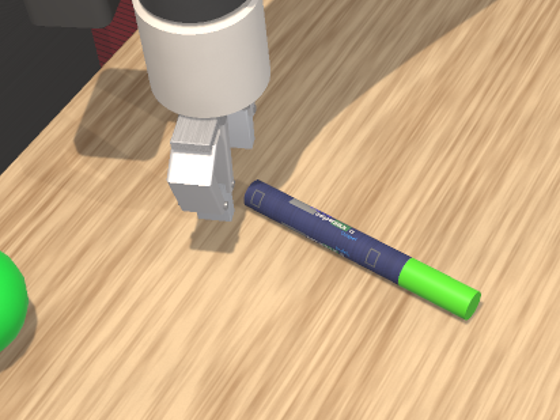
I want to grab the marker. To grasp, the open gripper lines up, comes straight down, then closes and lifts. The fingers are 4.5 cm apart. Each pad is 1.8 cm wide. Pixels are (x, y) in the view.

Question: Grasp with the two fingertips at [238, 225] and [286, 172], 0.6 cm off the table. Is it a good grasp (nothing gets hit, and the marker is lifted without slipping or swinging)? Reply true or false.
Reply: true
